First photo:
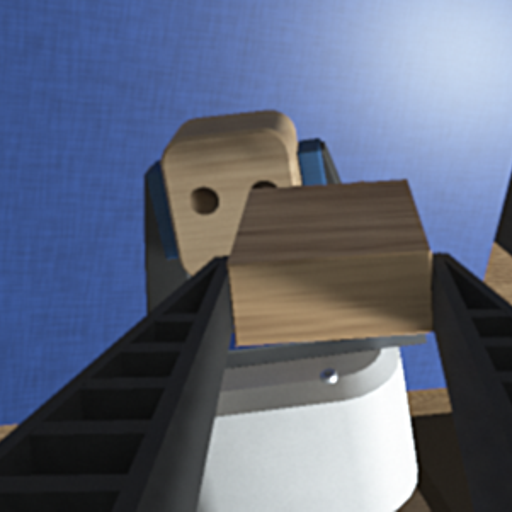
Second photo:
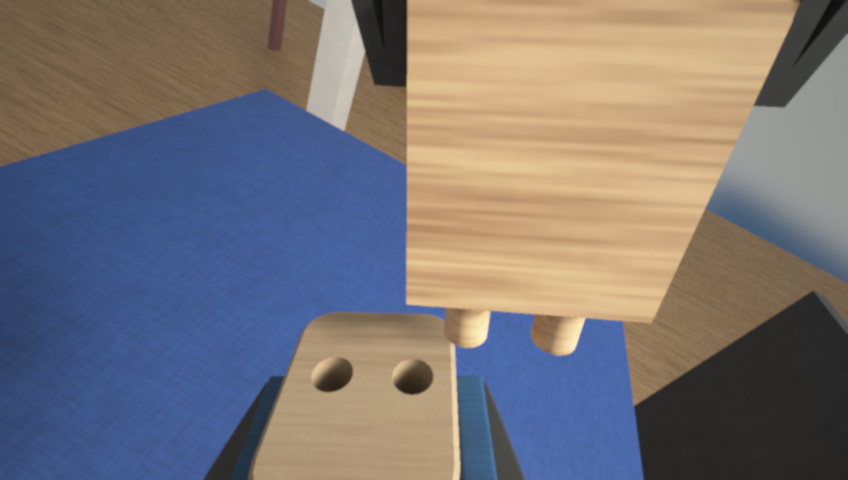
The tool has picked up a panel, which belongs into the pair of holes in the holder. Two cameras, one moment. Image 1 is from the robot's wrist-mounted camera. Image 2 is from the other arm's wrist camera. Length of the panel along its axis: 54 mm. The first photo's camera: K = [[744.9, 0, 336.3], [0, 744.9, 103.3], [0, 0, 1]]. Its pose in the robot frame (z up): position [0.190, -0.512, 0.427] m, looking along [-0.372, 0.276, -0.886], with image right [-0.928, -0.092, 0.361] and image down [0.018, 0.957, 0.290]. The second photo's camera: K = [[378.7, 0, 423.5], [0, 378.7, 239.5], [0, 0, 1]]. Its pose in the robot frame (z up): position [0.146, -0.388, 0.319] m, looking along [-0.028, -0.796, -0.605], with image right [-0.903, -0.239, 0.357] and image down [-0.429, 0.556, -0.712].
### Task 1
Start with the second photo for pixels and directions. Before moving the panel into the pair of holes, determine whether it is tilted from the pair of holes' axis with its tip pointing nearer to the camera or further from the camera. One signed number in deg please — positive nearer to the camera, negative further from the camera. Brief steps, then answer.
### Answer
If it were straight, the panel would be seen about 42° from end-on
It's seen about 46° from end-on
Its rear end leans 46 - 42 = 4° further from the camera, so its tip points nearer to the camera
So: 4
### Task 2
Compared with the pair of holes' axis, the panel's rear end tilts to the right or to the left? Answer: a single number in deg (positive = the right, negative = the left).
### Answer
1
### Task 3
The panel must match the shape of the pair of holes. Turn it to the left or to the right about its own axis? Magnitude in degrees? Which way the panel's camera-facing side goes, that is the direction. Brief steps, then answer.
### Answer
Across its tip, its midline runs from (444, 332) to (573, 342)
Matched to the pair of holes, that would run from (444, 334) to (572, 339)
So it's rolled about 3° to the left
So: Right, 3 degrees
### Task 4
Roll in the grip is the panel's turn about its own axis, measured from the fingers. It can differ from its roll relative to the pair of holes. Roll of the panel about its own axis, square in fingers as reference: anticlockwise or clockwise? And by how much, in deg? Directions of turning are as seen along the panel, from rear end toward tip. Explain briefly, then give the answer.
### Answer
Across its tip, its midline runs from (444, 332) to (573, 342)
Square in the fingers, that would run from (444, 329) to (574, 345)
So it's rolled about 3° anticlockwise
So: Anticlockwise, 3 degrees
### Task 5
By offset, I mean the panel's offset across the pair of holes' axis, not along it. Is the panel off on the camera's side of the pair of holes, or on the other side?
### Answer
the other side
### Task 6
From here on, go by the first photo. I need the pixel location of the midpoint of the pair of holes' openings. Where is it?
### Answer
(234, 197)
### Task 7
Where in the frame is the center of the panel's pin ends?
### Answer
(330, 197)
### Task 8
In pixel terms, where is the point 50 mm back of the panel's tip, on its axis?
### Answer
(331, 290)
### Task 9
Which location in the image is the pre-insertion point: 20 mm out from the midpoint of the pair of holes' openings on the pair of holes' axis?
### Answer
(222, 231)
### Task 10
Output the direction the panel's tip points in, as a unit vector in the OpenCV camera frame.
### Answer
[-0.01, -0.22, 0.98]
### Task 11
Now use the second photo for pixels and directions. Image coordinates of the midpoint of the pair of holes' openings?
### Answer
(372, 375)
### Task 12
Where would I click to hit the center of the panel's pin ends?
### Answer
(508, 337)
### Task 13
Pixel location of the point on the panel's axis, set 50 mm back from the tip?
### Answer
(570, 30)
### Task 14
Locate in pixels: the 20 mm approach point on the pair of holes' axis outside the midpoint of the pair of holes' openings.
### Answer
(363, 302)
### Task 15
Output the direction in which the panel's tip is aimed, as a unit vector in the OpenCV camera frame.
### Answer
[-0.03, 0.85, 0.53]
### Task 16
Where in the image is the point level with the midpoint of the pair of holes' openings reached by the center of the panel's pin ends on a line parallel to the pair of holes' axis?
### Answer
(501, 371)
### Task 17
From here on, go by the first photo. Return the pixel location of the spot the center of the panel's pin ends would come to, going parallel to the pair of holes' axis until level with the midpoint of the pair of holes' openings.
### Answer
(331, 181)
